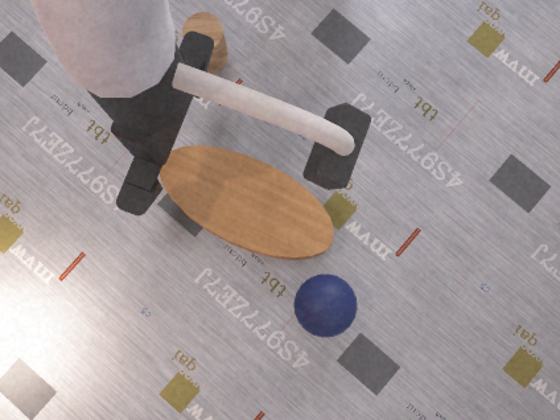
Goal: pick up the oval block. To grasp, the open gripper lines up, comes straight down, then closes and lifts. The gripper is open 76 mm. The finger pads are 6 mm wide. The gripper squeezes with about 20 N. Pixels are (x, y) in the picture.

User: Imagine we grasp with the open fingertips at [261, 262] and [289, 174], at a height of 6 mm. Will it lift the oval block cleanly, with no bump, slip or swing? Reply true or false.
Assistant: true
